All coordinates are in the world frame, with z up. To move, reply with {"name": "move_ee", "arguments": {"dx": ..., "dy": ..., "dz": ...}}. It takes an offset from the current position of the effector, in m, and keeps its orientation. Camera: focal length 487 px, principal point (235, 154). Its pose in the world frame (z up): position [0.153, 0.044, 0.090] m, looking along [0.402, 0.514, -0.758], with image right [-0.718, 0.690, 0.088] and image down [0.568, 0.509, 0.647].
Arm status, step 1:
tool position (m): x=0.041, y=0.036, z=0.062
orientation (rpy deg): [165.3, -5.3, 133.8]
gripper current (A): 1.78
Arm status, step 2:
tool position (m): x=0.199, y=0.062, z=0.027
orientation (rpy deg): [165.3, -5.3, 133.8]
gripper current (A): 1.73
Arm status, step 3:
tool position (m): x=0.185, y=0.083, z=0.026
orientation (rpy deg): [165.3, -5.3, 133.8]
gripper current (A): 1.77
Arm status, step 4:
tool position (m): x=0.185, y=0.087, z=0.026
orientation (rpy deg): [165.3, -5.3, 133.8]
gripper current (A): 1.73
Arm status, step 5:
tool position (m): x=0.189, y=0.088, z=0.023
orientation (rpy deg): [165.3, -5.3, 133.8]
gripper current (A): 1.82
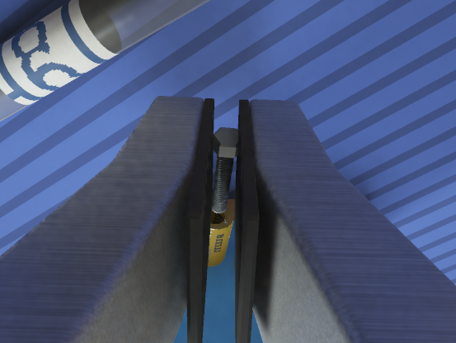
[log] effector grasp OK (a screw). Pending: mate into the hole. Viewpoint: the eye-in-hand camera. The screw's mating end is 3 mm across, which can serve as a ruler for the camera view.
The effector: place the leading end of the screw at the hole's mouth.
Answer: {"name": "move_ee", "arguments": {"dx": 0.005, "dy": 0.004, "dz": -0.004}}

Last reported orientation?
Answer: [165.3, -5.3, 133.8]

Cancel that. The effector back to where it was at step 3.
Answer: {"name": "move_ee", "arguments": {"dx": -0.004, "dy": -0.005, "dz": 0.003}}
